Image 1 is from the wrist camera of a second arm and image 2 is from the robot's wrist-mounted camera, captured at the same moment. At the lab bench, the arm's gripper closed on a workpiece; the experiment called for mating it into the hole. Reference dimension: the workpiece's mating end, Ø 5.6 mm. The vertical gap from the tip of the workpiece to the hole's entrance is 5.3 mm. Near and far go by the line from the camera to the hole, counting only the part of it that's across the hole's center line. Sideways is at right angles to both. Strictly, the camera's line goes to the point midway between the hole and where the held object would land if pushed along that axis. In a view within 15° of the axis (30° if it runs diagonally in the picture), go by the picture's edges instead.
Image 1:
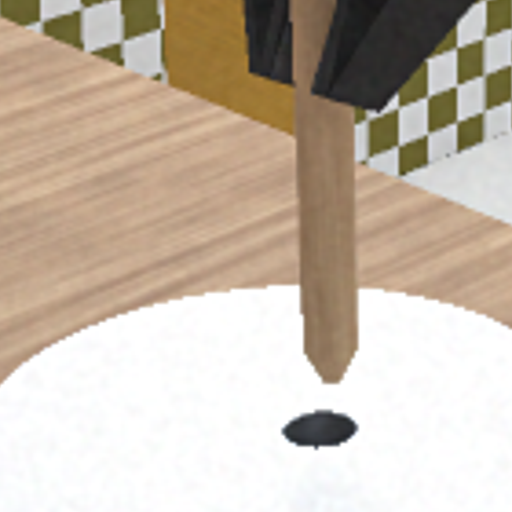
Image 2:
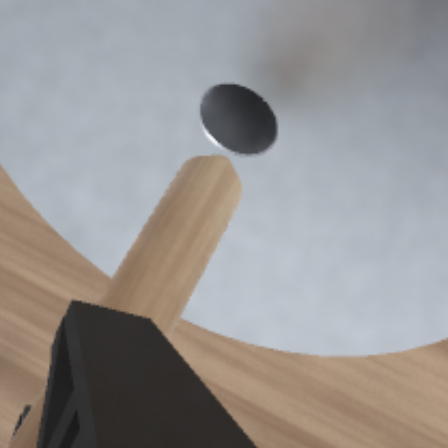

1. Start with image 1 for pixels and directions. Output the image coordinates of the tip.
(331, 381)

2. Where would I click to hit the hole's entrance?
(320, 429)

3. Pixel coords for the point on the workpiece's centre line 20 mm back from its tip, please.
(326, 186)

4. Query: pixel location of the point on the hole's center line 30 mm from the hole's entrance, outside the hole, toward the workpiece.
(316, 151)

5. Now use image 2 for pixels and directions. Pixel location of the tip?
(221, 165)

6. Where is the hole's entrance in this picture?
(237, 120)

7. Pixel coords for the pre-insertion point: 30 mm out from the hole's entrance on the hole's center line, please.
(77, 347)

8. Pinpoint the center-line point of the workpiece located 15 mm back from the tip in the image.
(163, 266)

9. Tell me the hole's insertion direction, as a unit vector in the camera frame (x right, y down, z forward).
[0.48, -0.43, 0.76]

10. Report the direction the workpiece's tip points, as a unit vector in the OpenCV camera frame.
[0.40, -0.36, 0.84]

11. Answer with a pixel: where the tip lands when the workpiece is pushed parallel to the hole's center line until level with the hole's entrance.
(244, 131)

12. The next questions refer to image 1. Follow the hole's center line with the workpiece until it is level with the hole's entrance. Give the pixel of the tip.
(332, 428)

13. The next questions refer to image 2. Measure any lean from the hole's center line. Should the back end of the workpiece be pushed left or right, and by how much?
Left, 2.7°

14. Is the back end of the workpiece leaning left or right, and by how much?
Right, 2.7°

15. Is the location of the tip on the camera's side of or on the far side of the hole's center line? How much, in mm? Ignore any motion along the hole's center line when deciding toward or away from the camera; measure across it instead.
0.5 mm to the far side

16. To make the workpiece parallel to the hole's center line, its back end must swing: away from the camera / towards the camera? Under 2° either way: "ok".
away

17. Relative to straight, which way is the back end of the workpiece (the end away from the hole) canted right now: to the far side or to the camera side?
Camera side

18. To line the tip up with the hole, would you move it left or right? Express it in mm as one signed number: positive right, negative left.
-1.0

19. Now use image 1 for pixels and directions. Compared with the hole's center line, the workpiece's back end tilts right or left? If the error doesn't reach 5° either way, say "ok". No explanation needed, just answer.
ok

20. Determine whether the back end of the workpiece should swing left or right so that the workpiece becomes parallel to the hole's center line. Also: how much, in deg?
0.8° right
